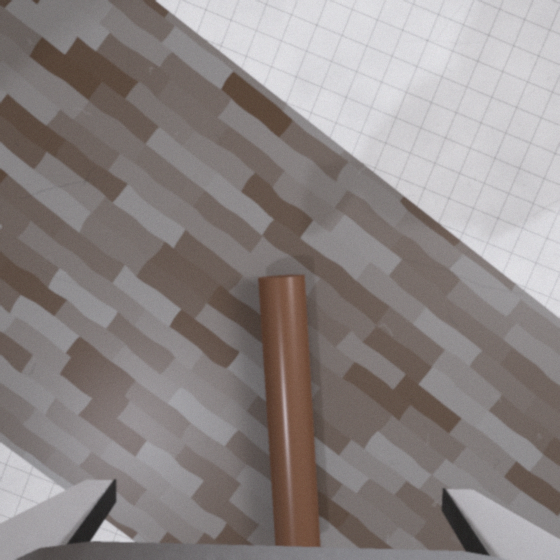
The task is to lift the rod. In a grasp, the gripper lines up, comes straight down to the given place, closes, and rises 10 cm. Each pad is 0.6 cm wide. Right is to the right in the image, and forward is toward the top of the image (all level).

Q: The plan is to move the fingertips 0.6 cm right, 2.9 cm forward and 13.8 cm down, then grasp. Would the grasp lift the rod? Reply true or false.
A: true
